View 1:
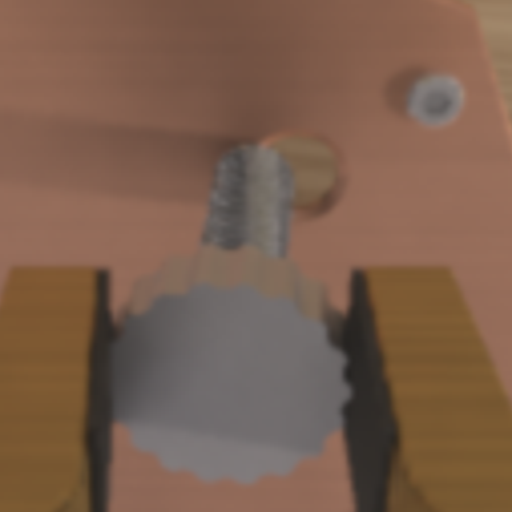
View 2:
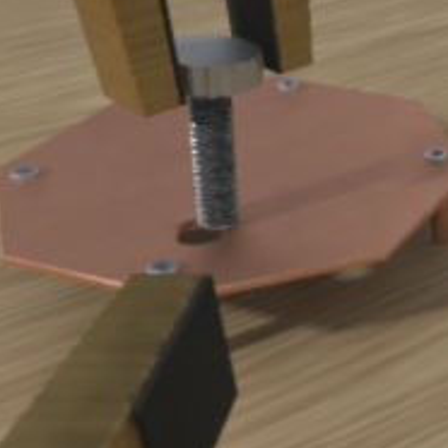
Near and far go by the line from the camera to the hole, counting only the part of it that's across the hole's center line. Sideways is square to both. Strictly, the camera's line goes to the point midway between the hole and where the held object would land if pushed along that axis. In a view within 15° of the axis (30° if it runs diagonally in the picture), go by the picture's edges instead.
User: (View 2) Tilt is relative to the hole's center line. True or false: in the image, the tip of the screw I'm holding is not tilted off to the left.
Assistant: False

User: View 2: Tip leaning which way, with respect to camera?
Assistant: Toward the camera.

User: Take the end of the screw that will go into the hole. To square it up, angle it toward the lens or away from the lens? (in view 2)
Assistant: Away from the lens

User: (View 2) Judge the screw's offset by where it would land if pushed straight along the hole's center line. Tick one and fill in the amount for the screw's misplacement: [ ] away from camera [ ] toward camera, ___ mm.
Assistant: Away from camera, 1.8 mm

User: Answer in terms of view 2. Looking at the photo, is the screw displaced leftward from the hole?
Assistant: No

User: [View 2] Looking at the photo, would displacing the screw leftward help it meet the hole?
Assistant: Yes

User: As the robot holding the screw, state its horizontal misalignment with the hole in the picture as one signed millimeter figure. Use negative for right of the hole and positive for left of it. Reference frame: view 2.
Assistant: -3.7 mm
